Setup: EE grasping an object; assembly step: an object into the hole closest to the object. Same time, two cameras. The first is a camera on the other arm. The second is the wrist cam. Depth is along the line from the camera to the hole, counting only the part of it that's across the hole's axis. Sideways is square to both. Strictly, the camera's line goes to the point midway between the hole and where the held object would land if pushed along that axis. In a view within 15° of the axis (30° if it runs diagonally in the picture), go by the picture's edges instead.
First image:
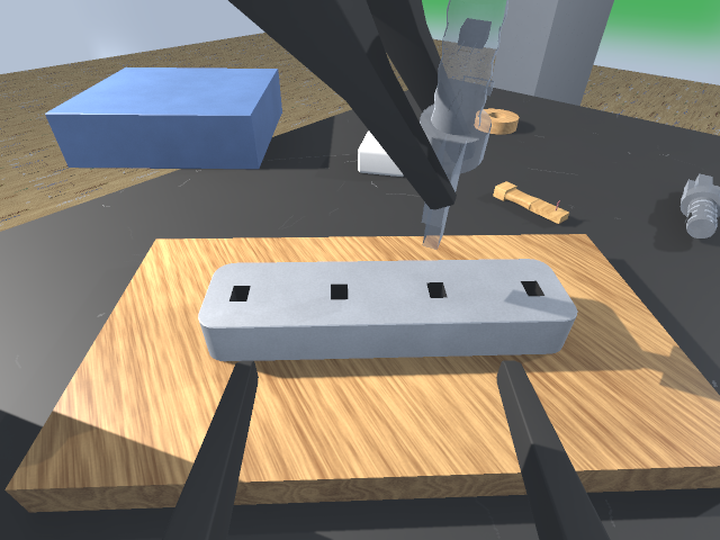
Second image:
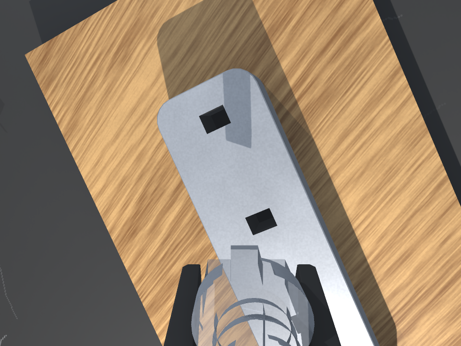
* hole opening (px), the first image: (436, 290)
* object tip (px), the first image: (432, 240)
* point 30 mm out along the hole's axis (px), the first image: (447, 224)
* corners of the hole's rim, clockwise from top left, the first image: (426, 282), (443, 282), (447, 297), (430, 298)
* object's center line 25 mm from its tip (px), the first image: (443, 186)
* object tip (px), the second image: (244, 254)
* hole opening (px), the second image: (261, 221)
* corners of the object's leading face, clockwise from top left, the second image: (230, 245), (257, 245), (257, 263), (230, 263)
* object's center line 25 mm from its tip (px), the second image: (247, 282)
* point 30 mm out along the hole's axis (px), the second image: (247, 249)
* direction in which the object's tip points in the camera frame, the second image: [0.00, -0.08, 1.00]
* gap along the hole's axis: 20.2 mm
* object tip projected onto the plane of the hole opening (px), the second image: (253, 234)
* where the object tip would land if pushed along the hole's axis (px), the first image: (426, 283)
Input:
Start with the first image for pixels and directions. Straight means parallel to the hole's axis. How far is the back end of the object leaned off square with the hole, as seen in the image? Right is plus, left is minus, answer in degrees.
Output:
2.1°
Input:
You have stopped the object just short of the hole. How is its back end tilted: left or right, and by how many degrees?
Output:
Right, 2.1°
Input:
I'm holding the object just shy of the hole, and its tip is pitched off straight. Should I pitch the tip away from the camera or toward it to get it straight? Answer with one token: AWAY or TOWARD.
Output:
TOWARD
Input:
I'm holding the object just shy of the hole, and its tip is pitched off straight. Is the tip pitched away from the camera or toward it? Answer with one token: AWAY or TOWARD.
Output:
AWAY
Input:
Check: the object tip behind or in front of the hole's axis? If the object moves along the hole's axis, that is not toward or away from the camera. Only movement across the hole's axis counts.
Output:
behind
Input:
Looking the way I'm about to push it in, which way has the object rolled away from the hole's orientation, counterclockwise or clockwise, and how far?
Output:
Clockwise, 24.5°.
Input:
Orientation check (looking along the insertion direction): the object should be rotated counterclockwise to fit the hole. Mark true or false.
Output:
True
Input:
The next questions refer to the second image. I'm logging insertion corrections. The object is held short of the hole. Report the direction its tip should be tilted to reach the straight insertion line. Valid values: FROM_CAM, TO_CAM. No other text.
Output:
TO_CAM
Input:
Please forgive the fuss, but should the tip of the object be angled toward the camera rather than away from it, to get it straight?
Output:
Yes
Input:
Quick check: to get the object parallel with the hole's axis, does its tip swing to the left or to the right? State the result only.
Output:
right
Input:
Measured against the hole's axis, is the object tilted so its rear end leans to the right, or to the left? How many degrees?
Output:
8.4 degrees right
